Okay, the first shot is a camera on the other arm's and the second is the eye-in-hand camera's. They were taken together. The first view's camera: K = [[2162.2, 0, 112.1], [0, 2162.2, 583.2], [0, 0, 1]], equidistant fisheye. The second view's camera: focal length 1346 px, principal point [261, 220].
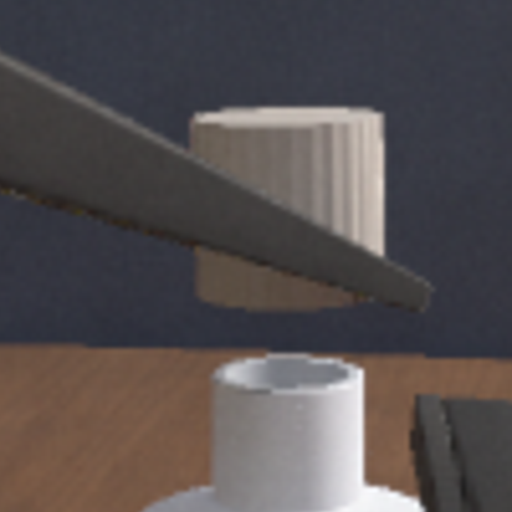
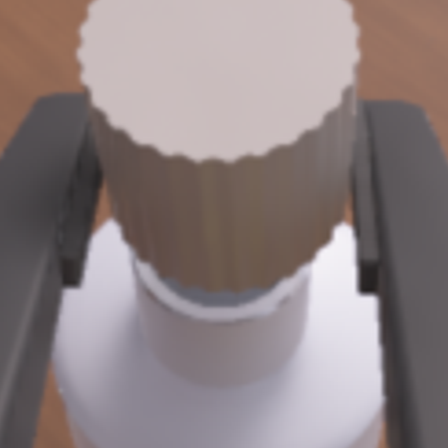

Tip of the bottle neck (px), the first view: [287, 373]
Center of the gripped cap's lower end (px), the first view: [291, 292]
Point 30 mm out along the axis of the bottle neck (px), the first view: [286, 186]
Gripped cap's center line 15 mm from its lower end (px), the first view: [288, 198]
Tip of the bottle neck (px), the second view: [221, 239]
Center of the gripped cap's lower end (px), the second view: [229, 186]
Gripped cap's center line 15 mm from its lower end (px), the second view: [223, 114]
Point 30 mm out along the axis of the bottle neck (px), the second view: [217, 104]
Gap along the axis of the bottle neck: 13.2 mm
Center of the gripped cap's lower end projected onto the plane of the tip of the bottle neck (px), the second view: [230, 240]
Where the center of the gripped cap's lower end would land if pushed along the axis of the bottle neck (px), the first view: [291, 374]
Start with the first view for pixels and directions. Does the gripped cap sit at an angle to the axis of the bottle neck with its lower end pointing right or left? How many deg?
0.8° right
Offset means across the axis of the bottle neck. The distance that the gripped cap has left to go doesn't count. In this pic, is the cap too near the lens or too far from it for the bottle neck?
Too near
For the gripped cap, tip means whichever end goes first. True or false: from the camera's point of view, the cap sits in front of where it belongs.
True
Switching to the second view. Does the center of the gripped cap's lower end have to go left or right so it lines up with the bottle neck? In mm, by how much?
1.1 mm left
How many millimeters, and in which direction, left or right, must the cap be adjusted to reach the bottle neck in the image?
1.1 mm, left
